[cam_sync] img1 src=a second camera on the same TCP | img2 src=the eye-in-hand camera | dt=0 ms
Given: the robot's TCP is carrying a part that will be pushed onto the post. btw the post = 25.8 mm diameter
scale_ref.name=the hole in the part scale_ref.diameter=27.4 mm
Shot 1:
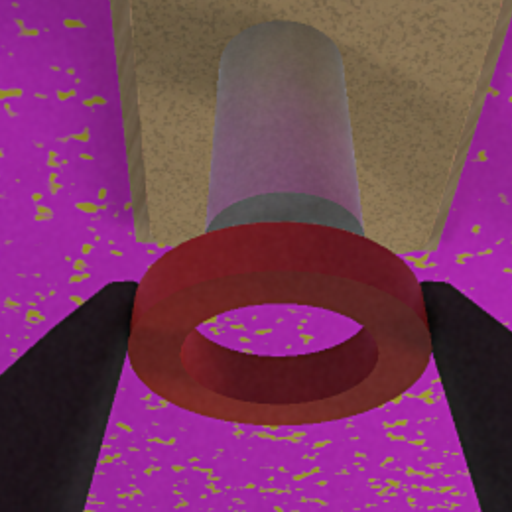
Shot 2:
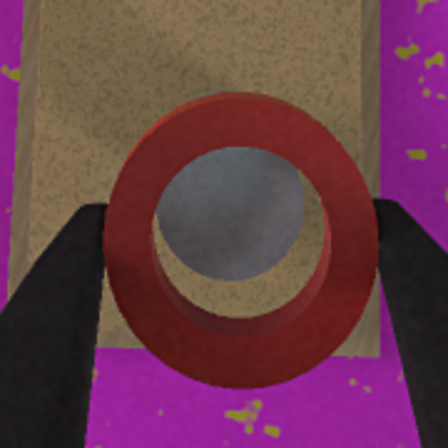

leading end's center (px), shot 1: (278, 308)
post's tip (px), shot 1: (284, 243)
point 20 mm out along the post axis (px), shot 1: (287, 368)
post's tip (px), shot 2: (229, 201)
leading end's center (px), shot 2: (238, 226)
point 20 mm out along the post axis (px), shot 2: (234, 237)
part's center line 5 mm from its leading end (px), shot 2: (240, 235)
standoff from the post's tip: 11.6 mm
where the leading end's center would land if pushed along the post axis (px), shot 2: (235, 206)
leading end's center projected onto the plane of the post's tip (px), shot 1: (278, 241)
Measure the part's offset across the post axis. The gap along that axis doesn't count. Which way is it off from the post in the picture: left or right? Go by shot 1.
Left
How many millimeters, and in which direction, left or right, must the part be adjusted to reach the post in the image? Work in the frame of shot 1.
1.0 mm, right
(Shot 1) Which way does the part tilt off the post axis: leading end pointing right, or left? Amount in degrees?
0.0°
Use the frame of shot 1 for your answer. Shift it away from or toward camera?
Away
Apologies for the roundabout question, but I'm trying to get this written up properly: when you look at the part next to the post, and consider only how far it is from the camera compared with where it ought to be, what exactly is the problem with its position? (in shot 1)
It's too close to the camera
